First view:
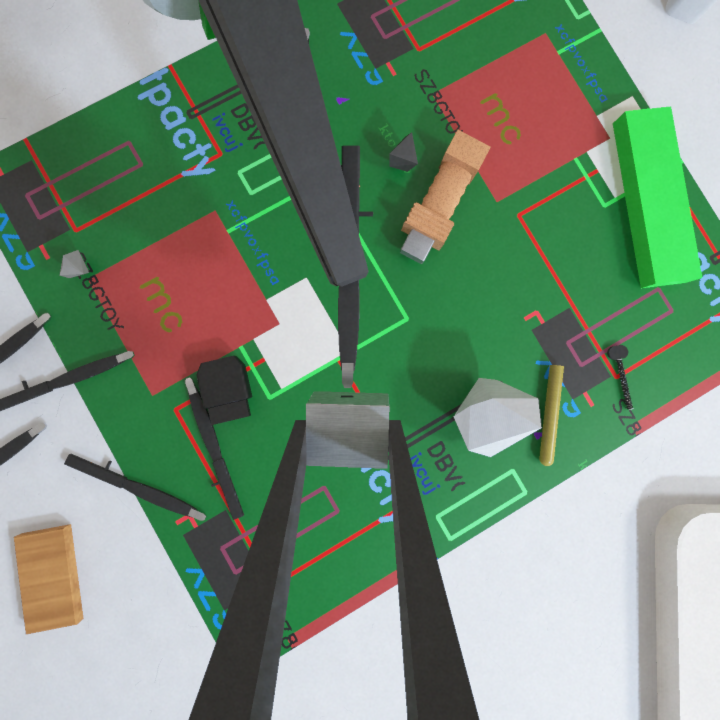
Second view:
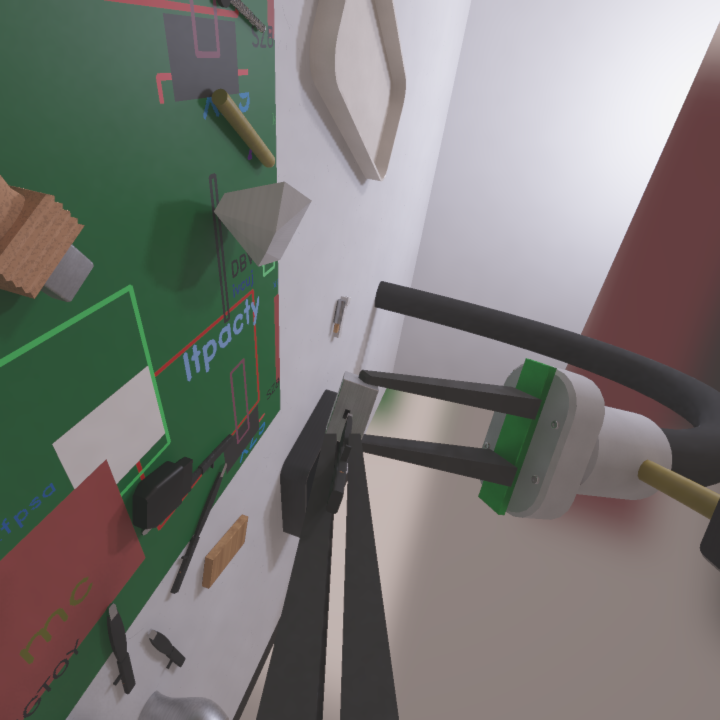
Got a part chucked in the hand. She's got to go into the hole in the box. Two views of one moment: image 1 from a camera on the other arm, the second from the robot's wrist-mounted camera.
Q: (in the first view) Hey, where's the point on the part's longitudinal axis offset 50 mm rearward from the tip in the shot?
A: (349, 254)
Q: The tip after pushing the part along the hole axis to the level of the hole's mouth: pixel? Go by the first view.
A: (347, 397)
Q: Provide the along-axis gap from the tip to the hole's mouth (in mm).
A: 4 mm
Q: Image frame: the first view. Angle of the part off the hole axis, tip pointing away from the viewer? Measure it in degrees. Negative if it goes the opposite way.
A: -2
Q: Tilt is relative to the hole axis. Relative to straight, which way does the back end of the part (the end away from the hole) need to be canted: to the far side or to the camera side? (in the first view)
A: Camera side
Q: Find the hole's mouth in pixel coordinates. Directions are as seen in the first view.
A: (347, 396)
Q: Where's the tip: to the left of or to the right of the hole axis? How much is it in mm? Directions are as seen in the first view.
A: 0 mm
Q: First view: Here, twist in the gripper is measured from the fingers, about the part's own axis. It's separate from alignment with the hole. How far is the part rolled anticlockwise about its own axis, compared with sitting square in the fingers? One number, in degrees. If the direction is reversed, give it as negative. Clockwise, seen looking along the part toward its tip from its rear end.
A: -19
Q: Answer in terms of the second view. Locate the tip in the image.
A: (348, 416)
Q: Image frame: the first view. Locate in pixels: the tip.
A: (347, 387)
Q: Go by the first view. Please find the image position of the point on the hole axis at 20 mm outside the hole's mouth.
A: (347, 345)
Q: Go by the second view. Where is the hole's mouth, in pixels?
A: (346, 414)
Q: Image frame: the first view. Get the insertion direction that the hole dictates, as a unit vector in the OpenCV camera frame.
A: [-0.02, 0.99, 0.16]
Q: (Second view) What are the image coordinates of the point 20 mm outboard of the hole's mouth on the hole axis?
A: (345, 426)
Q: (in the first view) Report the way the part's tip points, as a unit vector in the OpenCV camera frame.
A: [-0.02, 0.99, 0.14]
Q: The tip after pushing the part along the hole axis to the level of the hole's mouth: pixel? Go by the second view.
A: (349, 414)
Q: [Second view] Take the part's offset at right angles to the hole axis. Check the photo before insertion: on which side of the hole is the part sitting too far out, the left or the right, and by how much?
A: The right, 1 mm
